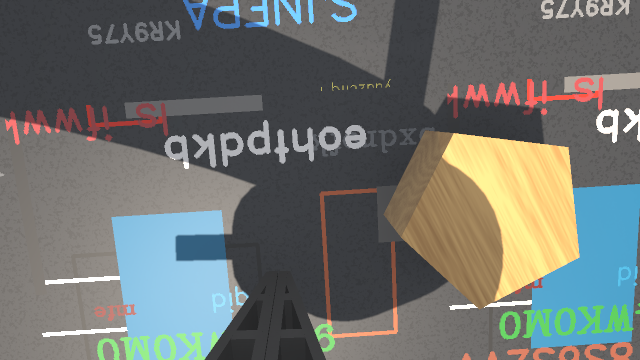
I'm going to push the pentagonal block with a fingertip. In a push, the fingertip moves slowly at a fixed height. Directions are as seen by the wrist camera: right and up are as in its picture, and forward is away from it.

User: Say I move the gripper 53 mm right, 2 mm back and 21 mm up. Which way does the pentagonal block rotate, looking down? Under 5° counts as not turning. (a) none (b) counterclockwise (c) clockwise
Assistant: a
